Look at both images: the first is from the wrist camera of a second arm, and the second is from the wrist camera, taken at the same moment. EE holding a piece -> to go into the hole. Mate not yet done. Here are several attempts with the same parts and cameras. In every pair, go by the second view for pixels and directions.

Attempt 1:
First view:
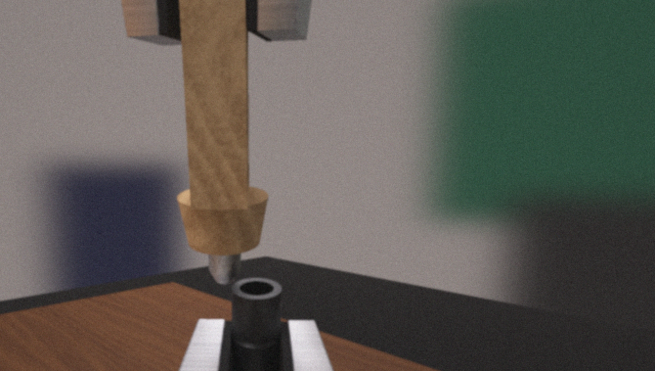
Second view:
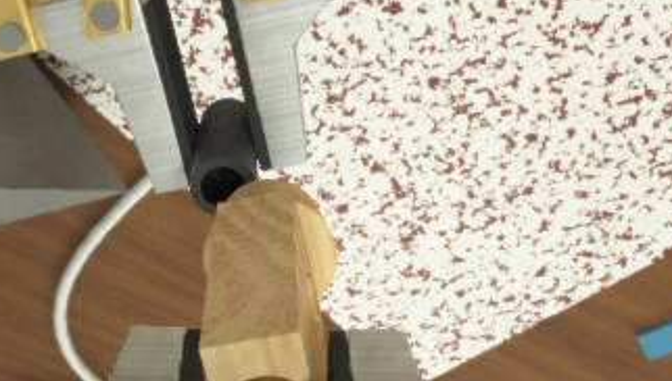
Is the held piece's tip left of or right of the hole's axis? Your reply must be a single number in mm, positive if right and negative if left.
7.0
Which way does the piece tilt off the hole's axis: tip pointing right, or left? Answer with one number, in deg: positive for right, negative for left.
0.4

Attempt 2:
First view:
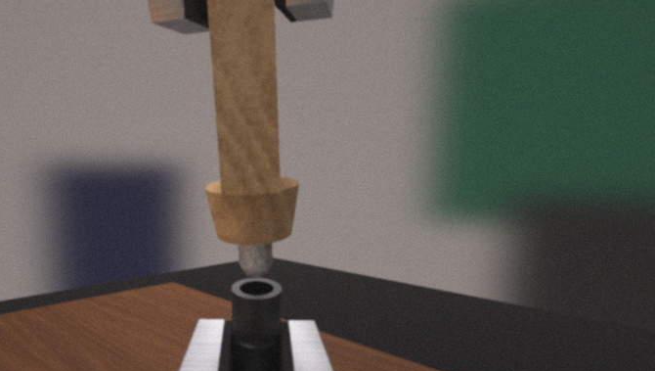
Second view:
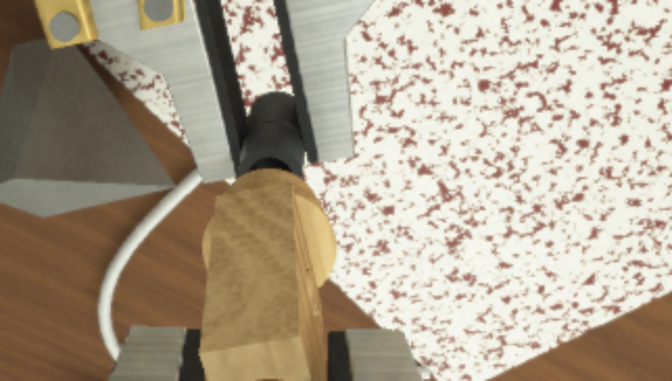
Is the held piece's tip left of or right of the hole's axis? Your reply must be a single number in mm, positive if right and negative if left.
0.0
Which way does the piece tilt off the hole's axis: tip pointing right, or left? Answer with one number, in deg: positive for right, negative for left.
-3.2

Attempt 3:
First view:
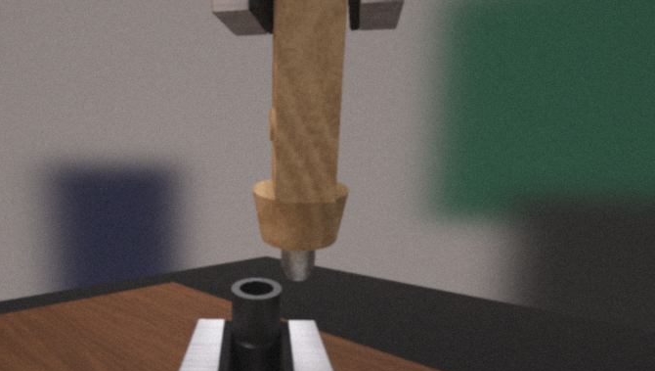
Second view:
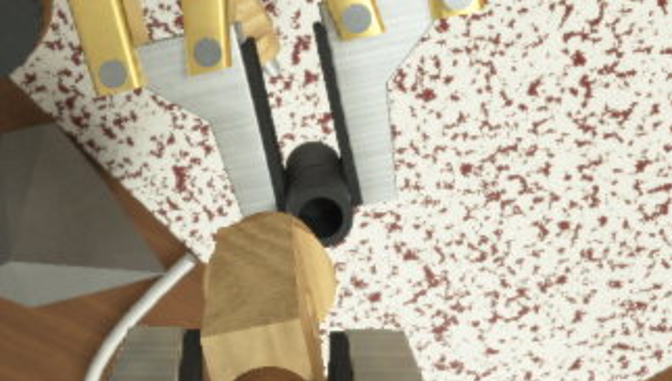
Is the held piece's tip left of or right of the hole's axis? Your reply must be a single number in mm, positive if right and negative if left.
-7.8
